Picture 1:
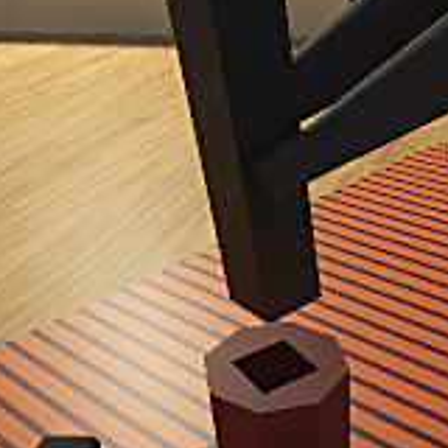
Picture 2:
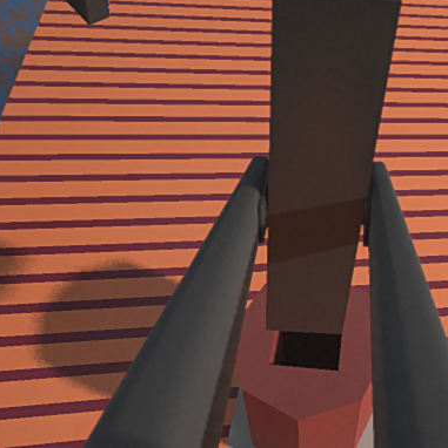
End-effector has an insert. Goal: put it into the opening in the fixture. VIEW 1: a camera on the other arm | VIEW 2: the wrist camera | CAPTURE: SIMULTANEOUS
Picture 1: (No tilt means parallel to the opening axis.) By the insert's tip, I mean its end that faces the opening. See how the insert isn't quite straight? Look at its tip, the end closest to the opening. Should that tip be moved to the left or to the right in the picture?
Left
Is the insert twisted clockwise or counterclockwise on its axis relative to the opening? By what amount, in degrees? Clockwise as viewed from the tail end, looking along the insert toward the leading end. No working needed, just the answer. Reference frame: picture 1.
Counterclockwise, 4.0 deg
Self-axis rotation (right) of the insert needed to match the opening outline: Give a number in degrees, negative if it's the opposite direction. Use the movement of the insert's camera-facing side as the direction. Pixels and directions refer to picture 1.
-4.0
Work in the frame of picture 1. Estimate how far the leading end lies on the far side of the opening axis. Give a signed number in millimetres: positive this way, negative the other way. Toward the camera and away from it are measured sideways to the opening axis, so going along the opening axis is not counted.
+0.9
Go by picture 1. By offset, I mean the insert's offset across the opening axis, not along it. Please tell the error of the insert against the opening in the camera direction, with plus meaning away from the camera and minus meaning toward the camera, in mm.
+0.9 mm
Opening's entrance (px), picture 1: (274, 365)
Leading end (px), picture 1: (275, 301)
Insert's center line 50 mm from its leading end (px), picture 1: (247, 132)
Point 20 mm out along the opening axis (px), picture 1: (269, 311)
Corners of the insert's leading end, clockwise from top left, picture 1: (235, 302), (281, 279), (316, 299), (269, 324)
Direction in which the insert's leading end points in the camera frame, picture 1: [0.07, 0.79, 0.61]
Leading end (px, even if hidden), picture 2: (306, 301)
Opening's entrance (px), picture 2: (308, 334)
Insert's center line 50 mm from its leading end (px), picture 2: (319, 167)
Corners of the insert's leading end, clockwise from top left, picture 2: (277, 272), (339, 276), (337, 332), (270, 328)
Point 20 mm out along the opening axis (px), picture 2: (308, 299)
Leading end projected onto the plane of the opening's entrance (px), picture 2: (306, 341)
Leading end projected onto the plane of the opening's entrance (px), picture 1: (280, 363)
